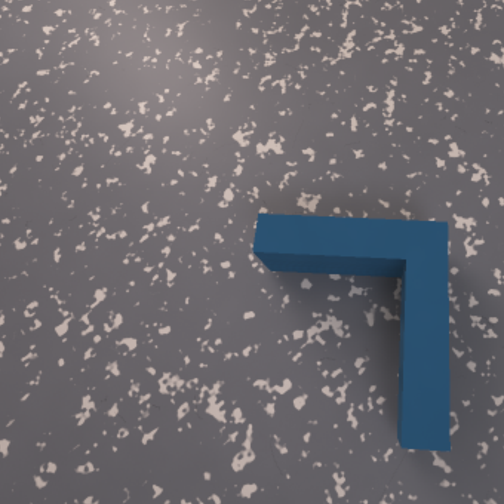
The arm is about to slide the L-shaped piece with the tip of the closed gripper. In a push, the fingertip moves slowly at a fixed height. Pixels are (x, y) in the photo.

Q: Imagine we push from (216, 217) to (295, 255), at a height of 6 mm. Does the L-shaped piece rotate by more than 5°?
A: No.
